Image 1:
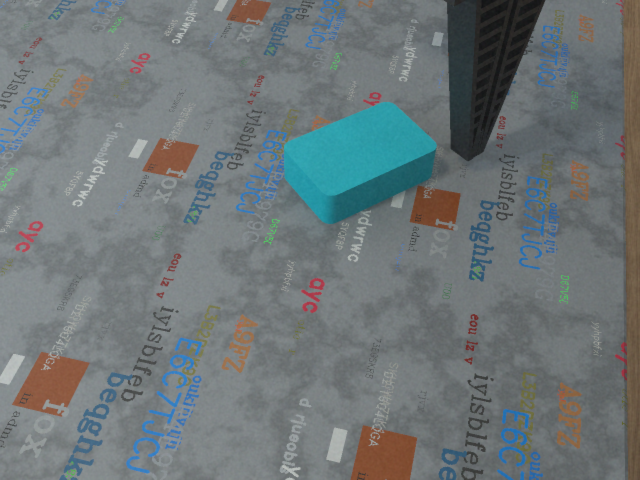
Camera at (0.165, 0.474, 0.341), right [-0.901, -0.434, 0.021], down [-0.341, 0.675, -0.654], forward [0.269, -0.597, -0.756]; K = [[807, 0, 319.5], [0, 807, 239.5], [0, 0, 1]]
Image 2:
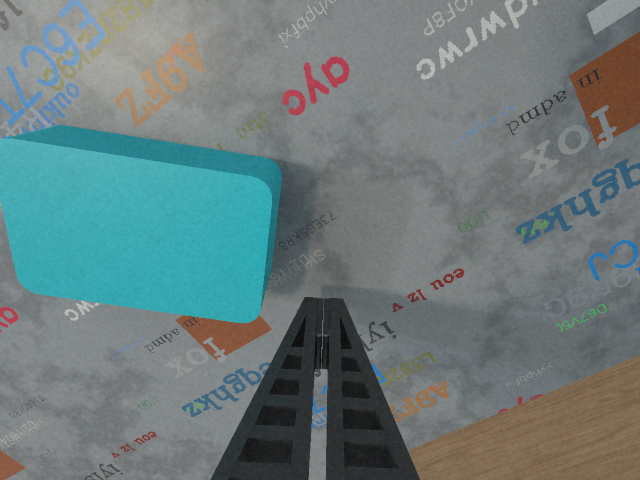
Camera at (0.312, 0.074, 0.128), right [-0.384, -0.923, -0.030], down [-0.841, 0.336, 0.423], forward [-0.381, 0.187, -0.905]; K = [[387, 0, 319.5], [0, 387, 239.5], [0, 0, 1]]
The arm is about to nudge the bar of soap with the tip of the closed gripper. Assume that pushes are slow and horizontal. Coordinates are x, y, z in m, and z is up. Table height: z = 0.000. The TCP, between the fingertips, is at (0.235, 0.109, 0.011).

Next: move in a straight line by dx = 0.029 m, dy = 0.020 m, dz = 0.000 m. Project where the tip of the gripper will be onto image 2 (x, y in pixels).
(238, 268)

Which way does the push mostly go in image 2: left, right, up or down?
left

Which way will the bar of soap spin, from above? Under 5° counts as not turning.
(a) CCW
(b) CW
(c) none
c
